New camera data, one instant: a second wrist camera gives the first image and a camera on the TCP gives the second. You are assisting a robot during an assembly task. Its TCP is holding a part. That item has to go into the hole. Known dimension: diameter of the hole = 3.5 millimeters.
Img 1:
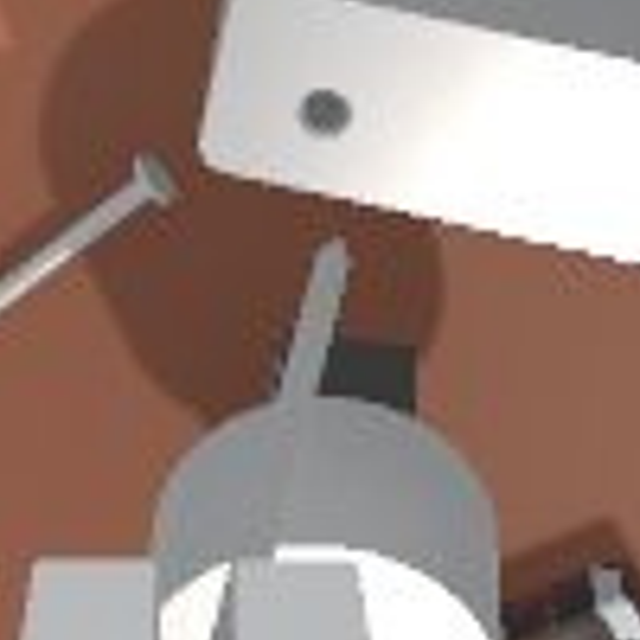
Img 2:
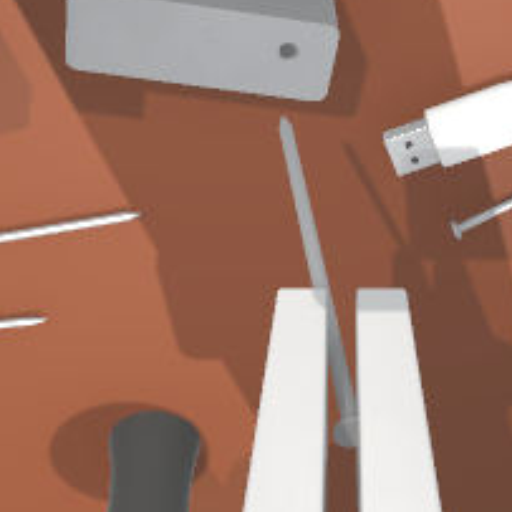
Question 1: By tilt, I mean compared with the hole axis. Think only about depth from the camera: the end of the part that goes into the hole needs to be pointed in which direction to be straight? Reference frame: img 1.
Toward the camera
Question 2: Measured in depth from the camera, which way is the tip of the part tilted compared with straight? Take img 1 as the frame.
Away from the camera
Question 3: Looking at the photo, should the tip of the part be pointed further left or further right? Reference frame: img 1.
It should be pointed further left.
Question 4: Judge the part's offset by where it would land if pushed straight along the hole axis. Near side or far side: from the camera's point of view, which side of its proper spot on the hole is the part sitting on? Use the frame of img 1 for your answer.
Near side
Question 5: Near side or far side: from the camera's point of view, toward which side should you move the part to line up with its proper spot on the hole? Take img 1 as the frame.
Far side
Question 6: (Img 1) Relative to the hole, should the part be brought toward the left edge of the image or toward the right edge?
It should be brought toward the left edge.
